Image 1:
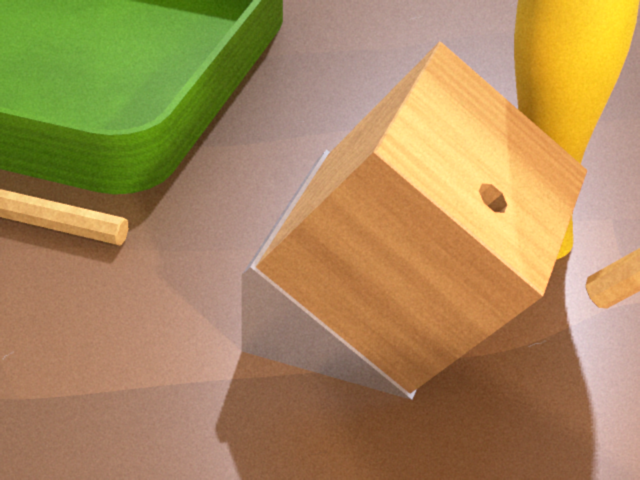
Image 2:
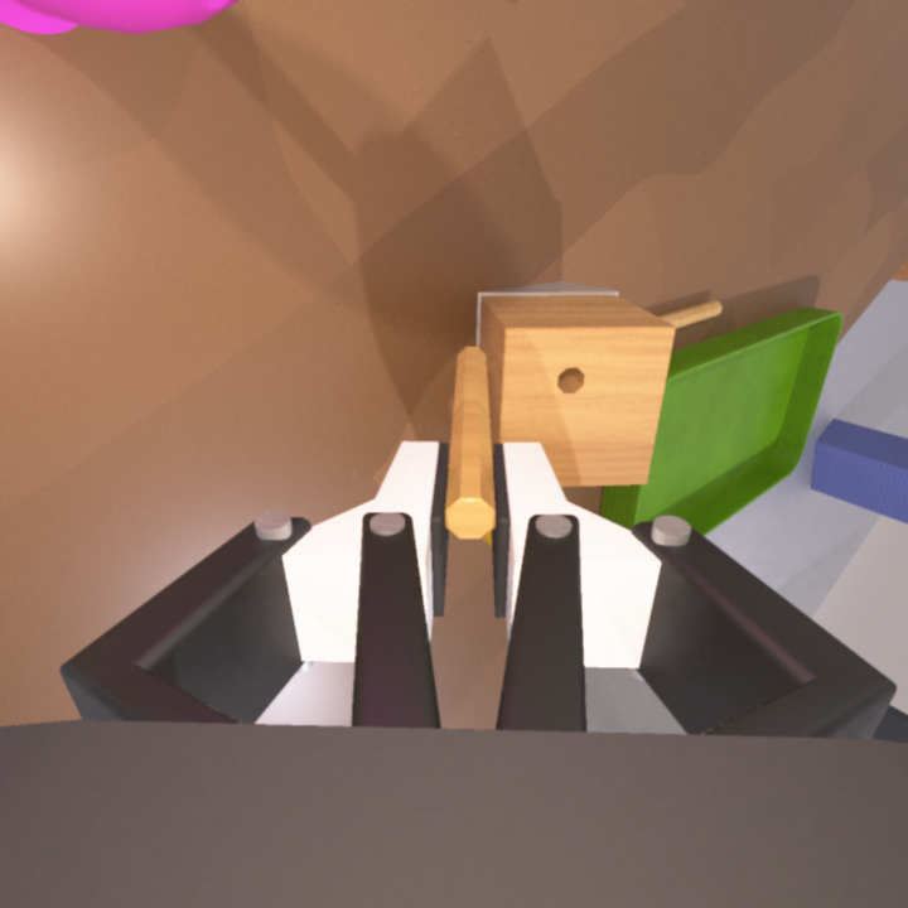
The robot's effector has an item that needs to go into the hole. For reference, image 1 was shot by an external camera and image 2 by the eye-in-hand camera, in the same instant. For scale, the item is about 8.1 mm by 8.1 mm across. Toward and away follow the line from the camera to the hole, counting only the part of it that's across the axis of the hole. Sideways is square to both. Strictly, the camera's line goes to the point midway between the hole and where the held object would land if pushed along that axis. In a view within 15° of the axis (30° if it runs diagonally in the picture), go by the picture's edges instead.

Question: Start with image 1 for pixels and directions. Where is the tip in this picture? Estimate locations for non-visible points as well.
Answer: [595, 293]
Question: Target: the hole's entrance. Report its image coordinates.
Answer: [493, 197]
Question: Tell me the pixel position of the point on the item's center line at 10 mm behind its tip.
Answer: [629, 275]
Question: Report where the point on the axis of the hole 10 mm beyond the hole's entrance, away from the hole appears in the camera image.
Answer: [520, 175]
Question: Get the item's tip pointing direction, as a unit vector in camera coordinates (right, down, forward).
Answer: [-0.65, 0.45, 0.61]
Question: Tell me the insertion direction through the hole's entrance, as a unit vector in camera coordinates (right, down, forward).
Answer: [-0.55, 0.51, 0.66]
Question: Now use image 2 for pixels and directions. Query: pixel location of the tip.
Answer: [471, 359]
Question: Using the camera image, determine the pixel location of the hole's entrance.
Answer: [571, 380]
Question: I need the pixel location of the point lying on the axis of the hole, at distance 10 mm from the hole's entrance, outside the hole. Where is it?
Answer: [580, 391]
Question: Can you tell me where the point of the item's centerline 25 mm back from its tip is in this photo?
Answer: [471, 391]
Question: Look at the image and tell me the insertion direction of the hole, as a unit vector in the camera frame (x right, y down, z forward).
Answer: [-0.10, -0.44, 0.89]
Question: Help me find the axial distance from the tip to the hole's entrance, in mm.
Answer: 4.3
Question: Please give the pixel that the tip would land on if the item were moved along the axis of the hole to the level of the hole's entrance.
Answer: [470, 355]
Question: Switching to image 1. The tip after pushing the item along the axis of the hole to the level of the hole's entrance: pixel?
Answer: [583, 302]
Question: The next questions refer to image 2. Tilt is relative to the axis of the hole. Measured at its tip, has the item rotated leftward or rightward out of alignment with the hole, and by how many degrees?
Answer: Rightward, 7°
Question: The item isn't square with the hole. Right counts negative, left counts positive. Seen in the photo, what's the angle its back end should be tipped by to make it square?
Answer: -7°
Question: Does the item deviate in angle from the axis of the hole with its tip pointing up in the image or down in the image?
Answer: up
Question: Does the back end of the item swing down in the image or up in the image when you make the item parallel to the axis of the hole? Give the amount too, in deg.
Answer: 2 degrees up
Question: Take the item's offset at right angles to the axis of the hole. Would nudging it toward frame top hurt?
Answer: Yes
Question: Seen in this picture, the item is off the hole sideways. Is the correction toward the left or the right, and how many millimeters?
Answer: Toward the right, 31.8 mm
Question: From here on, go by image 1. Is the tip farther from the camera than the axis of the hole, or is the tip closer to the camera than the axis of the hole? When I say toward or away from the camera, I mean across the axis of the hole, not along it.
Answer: farther
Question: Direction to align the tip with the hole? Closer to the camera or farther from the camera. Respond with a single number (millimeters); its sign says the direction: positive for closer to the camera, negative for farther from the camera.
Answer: 2.3
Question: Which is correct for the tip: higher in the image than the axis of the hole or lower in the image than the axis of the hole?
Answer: lower
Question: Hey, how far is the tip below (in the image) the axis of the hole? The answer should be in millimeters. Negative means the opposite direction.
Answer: 33.0
